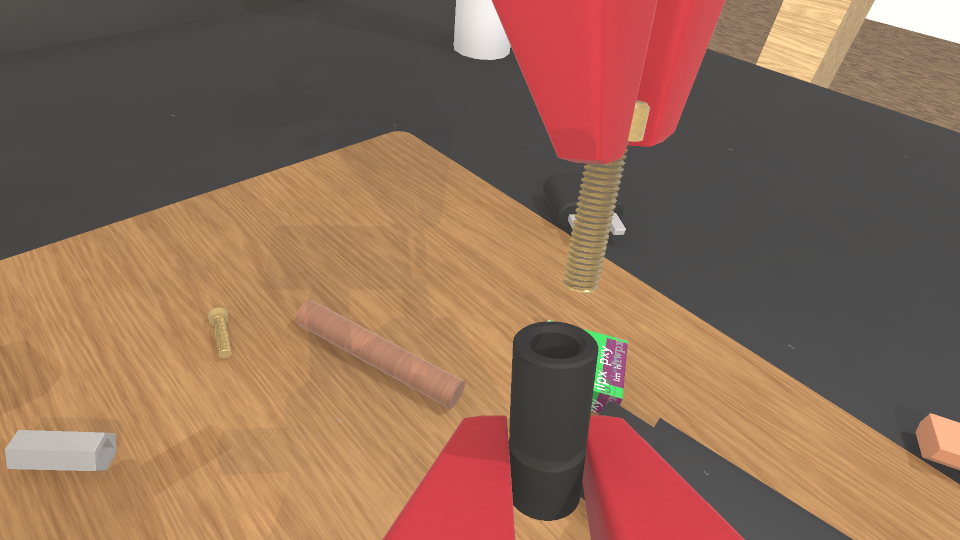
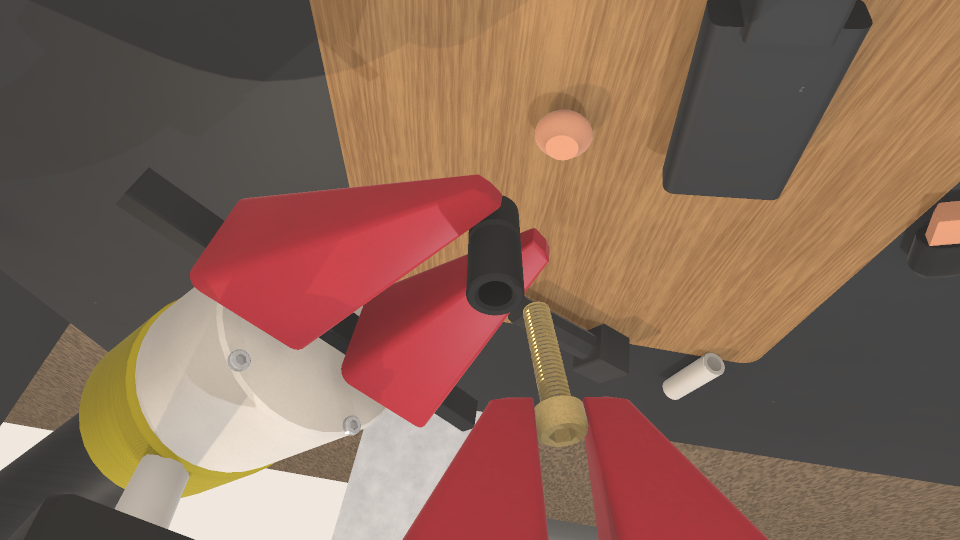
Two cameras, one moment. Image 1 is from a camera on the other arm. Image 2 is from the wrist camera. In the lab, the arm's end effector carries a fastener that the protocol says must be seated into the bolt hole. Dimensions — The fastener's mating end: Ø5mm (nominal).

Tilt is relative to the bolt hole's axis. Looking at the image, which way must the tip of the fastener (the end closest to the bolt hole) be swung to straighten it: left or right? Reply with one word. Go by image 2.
right
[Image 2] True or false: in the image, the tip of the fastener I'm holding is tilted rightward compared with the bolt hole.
False
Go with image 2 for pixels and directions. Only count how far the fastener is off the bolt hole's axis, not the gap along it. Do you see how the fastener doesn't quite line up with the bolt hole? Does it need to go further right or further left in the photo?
It needs to go further left.
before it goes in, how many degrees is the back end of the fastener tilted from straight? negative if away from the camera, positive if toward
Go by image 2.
-3°
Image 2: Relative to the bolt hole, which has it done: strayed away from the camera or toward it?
toward
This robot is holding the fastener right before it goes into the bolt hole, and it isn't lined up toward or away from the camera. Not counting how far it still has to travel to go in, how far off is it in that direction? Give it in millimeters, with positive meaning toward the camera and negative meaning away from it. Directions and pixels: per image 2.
+1 mm
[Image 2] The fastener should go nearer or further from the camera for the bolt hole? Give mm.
Further, 1 mm.
